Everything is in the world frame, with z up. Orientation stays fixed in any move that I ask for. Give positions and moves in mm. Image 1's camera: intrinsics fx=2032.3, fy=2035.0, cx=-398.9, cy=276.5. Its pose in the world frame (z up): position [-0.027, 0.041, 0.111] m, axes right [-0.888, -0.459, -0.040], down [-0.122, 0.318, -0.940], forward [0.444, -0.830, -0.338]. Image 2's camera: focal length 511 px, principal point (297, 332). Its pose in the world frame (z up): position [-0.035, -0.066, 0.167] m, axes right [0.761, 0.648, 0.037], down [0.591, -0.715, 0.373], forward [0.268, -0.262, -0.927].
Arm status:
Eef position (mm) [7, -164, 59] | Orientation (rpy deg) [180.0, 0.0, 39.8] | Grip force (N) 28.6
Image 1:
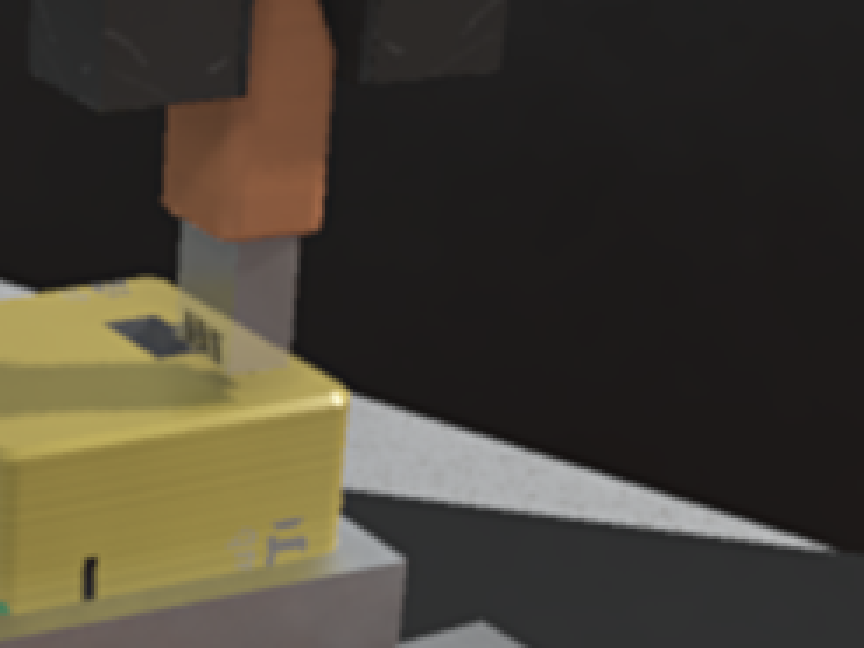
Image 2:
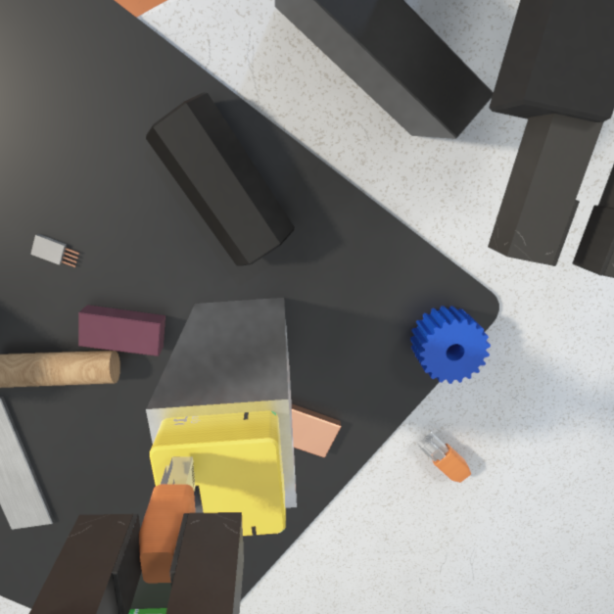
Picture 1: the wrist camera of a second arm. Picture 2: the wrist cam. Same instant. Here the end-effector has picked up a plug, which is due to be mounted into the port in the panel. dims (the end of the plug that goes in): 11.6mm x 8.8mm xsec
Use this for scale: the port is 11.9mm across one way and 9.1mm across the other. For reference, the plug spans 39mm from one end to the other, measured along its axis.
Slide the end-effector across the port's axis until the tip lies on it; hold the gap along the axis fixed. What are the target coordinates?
[17, -175, 59]
